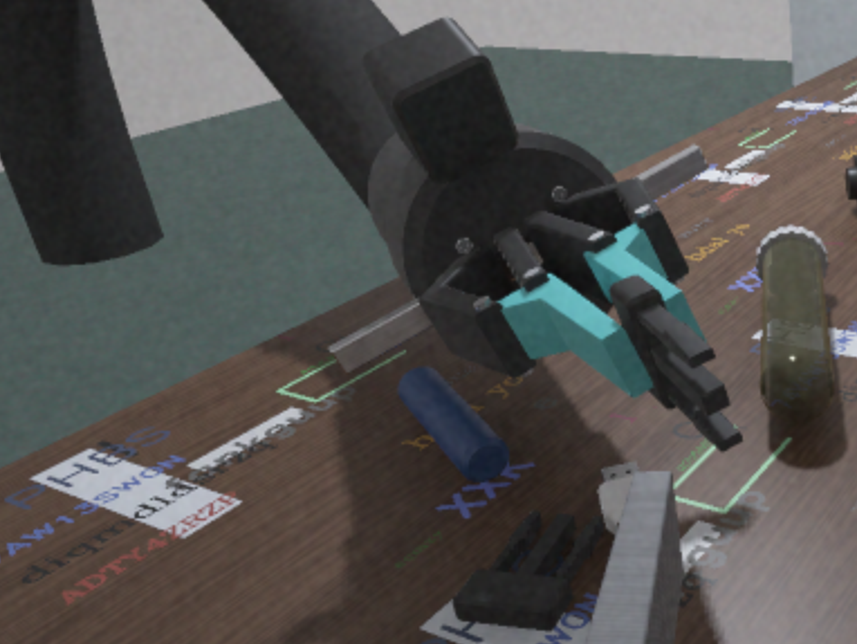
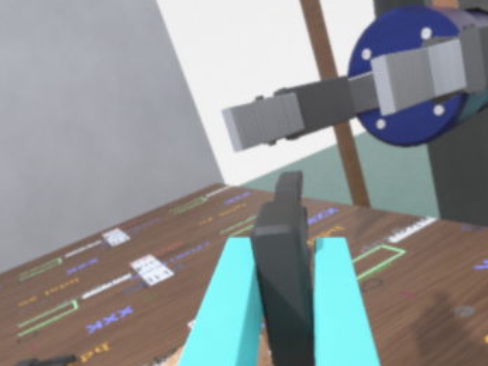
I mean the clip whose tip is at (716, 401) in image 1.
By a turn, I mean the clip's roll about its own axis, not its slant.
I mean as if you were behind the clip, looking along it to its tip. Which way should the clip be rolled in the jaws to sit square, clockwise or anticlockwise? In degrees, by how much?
6° clockwise
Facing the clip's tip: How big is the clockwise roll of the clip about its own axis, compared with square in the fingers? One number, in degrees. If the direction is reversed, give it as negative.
6
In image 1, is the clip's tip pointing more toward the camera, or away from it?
toward
